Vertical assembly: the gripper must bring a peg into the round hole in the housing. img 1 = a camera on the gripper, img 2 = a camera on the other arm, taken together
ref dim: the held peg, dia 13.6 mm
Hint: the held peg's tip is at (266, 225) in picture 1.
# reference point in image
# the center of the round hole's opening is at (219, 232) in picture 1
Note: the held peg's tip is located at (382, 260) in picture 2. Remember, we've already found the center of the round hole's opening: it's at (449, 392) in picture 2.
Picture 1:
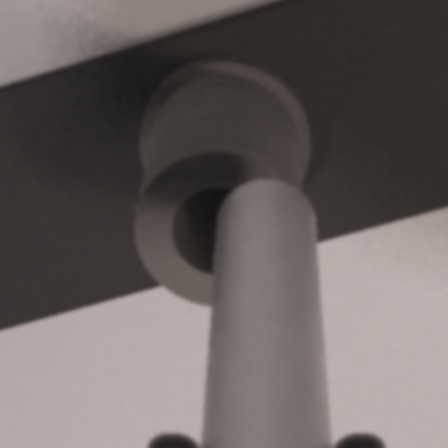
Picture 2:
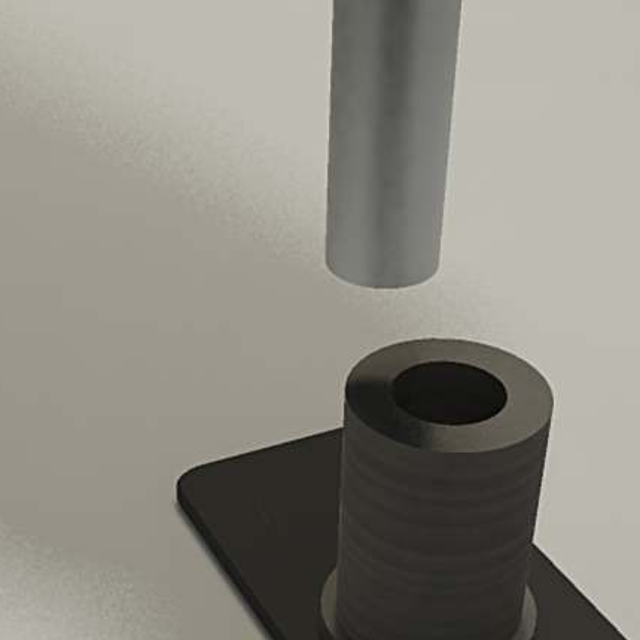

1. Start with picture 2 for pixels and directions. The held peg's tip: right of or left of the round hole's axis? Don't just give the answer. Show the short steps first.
Tip at (382, 260), round hole at (449, 392)
Gap along the axis ≈ 14.6 mm
Pushed straight in, it lands at (375, 365)
Its miss has a component of 75.0 px left
Scale that way ≈ 8.13 px/mm
Offset = 75.0 / 8.13 = 9.2 mm
=> left
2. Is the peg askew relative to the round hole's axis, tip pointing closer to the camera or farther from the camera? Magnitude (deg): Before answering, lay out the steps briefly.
If it were straight, the peg would be seen about 62° from end-on
It's seen about 62° from end-on
Its back end leans 62 - 62 = 0°
=> 0°
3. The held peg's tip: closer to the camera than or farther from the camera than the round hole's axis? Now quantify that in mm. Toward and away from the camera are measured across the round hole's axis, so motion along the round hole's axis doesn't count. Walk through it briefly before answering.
Picture 2: tip at (382, 260), round hole at (449, 392)
Picture 1: tip at (266, 225), round hole at (219, 232)
Let g be the gap along the axis, d the offset away from picture 2's camera, and s the offset to the right in picture 2
s ≈ -9.2 mm
In picture 2 it looks 14.7 mm out along the axis: 0.84 g + 0.54 d + 0.02 s = 14.7
In picture 1 it looks 6.4 mm across the axis (right is positive): 0.98 d - 0.18 s = 6.4
Solving: g = 14.6 mm, d = 4.8 mm
=> 4.8 mm farther
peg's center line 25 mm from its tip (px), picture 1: (266, 311)
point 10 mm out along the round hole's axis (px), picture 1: (217, 261)
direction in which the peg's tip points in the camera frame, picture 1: [0.00, -0.58, 0.82]
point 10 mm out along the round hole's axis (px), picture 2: (455, 320)
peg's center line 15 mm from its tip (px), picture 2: (389, 140)
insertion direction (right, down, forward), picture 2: [-0.02, 0.78, 0.63]
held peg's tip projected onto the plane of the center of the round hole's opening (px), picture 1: (266, 184)
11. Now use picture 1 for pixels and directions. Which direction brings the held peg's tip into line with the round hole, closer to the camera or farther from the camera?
farther
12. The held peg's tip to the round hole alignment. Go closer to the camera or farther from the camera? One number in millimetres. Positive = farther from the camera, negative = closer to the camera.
7.9
